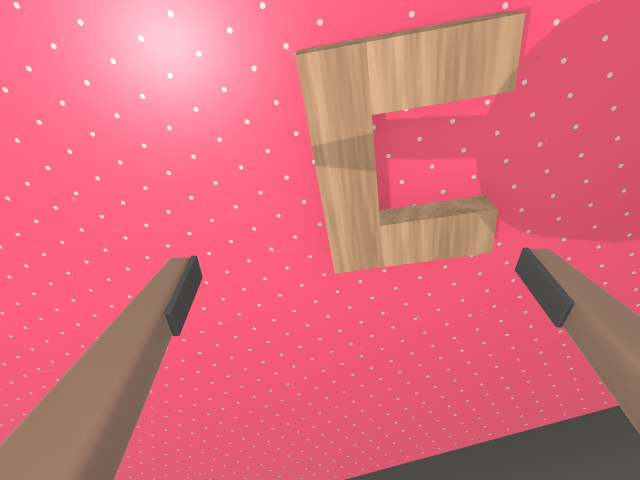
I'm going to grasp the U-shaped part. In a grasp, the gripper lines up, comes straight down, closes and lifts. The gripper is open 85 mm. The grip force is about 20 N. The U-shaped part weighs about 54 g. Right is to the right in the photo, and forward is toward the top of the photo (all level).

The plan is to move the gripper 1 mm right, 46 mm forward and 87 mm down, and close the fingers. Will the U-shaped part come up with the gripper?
No.

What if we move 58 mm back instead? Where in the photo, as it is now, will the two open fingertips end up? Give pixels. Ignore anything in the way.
(230, 391) and (467, 386)

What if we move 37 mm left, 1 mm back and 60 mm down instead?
(148, 176) and (357, 171)

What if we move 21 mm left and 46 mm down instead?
(175, 189) and (403, 183)

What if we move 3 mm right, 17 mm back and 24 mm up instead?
(199, 386) and (555, 378)

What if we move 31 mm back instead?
(218, 342) and (486, 336)

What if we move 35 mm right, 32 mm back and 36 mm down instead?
(325, 272) and (536, 267)
